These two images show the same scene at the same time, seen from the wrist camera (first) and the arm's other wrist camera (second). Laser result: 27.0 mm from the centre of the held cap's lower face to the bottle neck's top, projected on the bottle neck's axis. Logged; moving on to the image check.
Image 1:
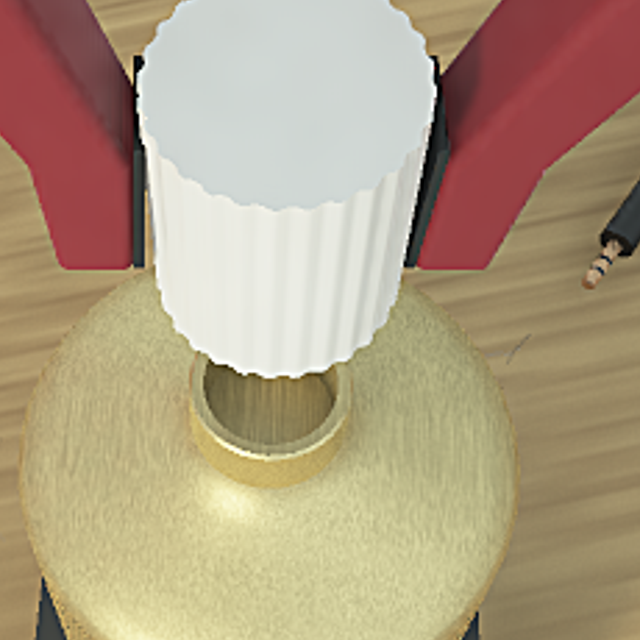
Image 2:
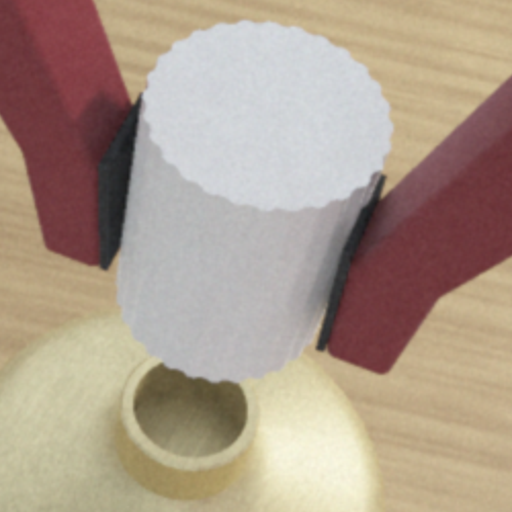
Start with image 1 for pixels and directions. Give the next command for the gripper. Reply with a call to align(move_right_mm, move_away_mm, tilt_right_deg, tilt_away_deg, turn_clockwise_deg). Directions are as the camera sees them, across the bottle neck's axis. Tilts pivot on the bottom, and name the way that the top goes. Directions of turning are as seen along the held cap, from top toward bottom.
align(0.0, -0.1, 0, 0, 0)
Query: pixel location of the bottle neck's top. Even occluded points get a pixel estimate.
(270, 382)
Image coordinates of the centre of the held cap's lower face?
(277, 269)
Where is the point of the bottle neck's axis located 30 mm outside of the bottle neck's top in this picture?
(278, 255)
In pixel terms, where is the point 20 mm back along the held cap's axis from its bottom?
(282, 158)
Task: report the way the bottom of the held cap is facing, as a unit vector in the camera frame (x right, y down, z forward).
[0.07, 0.42, 0.90]
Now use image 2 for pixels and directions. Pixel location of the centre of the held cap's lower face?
(219, 293)
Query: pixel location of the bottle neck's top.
(190, 406)
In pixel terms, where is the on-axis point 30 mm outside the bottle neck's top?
(223, 278)
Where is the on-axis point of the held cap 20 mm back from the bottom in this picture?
(248, 184)
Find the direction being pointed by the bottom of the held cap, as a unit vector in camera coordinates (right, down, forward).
[-0.08, 0.49, 0.87]
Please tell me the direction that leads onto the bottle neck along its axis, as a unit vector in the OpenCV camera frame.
[-0.07, 0.49, 0.87]
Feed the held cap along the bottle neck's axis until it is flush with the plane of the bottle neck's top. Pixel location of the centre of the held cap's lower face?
(190, 407)
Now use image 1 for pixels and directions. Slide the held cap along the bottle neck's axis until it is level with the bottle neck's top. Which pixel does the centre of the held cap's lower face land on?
(270, 381)
